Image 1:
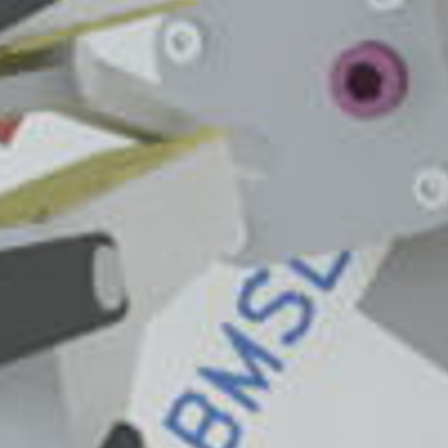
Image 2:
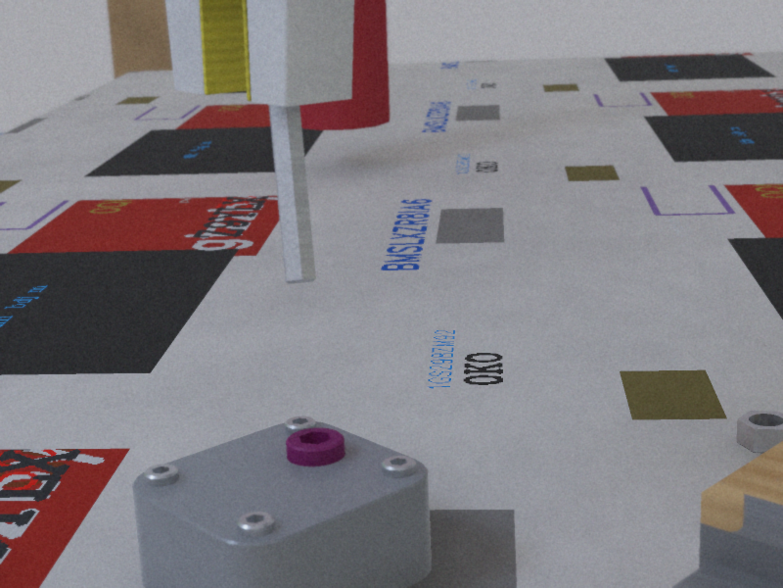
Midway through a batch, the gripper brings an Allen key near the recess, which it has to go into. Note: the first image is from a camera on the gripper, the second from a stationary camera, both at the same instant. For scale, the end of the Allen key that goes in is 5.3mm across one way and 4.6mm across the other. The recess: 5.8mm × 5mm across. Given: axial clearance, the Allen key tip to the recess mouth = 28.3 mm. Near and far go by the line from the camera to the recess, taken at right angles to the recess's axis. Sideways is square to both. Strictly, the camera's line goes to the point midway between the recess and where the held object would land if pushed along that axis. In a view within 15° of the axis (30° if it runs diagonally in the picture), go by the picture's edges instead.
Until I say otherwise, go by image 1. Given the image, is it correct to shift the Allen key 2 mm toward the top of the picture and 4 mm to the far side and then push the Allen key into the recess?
Not yet. That move goes the wrong way. Swing the Allen key's tail end 13° toward the bottom of the picture and 13° to the far side, pivoting on its leading end. Shift the Allen key 2 mm toward the top of the picture and 4 mm to the near side. Then push it straight in.
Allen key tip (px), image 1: [259, 158]
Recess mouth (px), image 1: [363, 82]
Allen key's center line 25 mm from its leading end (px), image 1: [187, 129]
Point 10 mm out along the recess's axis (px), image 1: [337, 95]
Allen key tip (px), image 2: [300, 282]
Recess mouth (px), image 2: [314, 437]
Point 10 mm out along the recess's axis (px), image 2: [311, 381]
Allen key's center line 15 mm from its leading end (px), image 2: [291, 187]
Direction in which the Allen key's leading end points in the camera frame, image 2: [0.10, 0.99, -0.04]
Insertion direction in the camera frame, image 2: [0.04, 0.96, 0.28]
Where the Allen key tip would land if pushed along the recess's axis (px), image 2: [311, 449]
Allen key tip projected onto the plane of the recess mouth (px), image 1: [345, 112]
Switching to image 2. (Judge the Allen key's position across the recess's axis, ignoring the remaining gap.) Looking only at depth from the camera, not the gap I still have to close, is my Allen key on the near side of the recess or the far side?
It's on the near side.
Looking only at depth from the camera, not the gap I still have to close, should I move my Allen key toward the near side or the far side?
Toward the far side.
